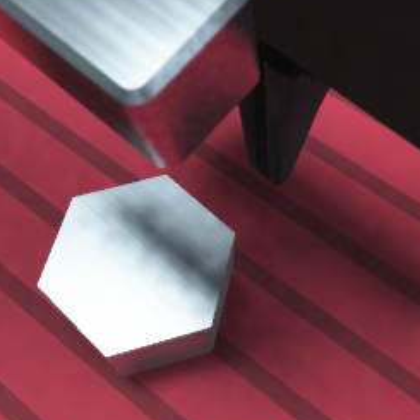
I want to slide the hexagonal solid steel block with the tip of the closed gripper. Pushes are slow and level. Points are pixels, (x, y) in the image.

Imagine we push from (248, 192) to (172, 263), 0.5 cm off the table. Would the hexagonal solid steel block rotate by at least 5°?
No
